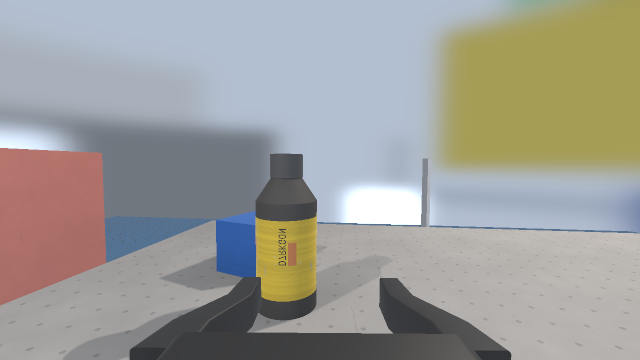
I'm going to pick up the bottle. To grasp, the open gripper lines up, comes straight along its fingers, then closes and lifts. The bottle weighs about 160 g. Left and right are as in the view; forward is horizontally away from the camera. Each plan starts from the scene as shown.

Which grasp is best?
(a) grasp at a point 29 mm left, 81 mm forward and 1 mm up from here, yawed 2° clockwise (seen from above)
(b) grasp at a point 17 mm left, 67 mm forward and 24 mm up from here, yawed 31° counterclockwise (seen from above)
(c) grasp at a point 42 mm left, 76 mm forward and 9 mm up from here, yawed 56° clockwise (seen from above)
(a)

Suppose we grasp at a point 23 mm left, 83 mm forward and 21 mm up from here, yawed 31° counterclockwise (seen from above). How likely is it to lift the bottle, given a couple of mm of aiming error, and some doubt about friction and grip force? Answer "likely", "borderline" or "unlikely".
borderline

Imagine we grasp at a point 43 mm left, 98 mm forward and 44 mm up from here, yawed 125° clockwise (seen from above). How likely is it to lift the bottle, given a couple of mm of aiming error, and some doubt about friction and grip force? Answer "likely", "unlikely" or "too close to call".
unlikely

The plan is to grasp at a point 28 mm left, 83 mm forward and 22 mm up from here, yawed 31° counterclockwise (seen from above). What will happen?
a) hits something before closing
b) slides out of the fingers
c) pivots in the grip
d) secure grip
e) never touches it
d
